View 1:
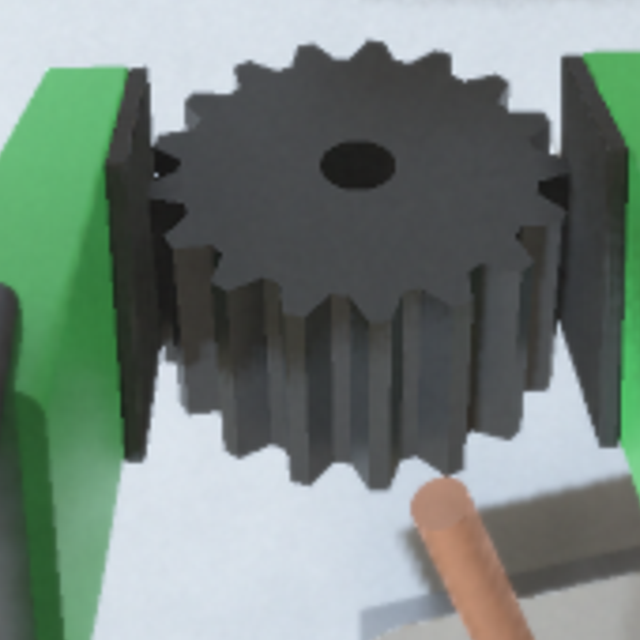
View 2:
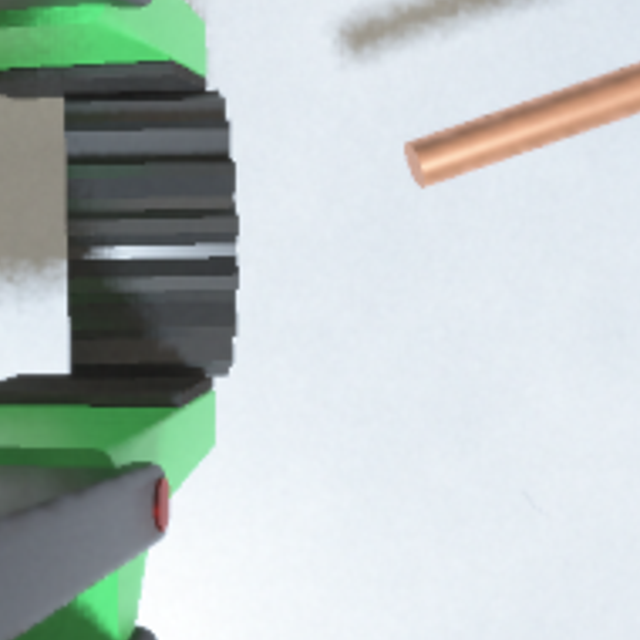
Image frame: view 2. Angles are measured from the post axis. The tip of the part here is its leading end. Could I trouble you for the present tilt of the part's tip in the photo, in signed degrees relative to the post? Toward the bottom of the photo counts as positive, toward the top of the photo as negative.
+17.8°

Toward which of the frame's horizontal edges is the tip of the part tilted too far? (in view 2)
Toward the bottom edge
